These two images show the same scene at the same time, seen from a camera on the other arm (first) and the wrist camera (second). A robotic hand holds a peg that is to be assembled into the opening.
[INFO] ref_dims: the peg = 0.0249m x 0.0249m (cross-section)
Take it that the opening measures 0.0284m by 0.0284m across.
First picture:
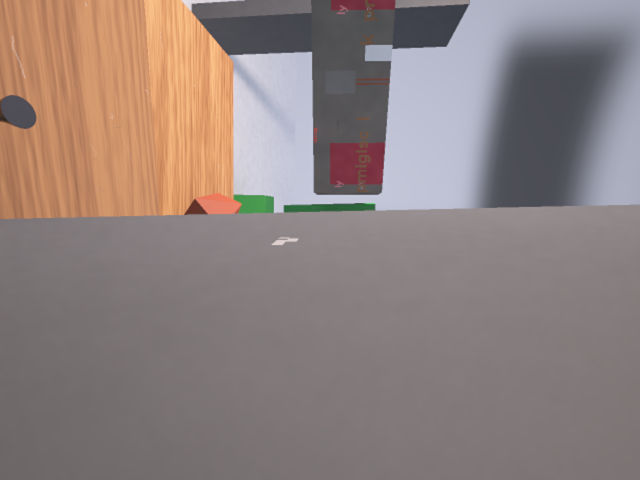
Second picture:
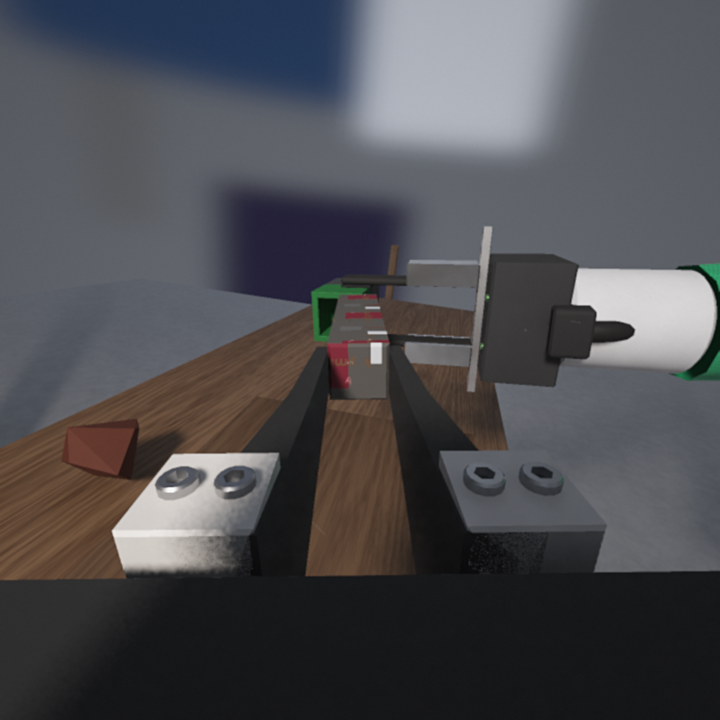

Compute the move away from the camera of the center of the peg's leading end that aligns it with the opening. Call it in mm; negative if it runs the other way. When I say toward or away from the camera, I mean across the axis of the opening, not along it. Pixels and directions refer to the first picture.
17
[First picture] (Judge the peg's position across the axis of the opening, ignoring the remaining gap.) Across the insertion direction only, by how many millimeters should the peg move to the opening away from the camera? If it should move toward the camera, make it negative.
+17 mm
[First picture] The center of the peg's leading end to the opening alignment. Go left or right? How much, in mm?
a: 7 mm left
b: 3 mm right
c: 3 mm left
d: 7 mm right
a
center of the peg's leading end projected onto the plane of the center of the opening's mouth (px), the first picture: (346, 203)
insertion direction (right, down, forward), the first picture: [0.02, 0.99, 0.12]
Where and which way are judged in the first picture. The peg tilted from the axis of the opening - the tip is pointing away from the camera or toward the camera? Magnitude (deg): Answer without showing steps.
away, 14°
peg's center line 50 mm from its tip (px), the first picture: (349, 44)
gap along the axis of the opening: 6 mm
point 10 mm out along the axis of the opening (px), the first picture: (328, 182)
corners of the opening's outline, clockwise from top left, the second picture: (317, 298), (355, 299), (356, 338), (319, 336)
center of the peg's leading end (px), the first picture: (345, 189)
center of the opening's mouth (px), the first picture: (329, 203)
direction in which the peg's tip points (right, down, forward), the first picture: [0.01, 0.93, 0.36]
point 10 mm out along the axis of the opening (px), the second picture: (332, 322)
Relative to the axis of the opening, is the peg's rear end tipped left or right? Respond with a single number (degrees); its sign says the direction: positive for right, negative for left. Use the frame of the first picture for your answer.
2
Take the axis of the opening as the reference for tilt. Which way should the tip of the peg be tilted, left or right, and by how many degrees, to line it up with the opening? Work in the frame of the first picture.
Right, 2 degrees
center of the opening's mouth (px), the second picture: (337, 318)
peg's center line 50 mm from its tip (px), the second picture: (358, 331)
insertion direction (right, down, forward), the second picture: [0.24, -0.36, 0.90]
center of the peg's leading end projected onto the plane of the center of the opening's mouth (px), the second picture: (359, 310)
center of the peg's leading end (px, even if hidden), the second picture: (358, 312)
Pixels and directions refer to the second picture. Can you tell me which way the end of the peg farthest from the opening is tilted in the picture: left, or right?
Right
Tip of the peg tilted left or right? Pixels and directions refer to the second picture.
Left
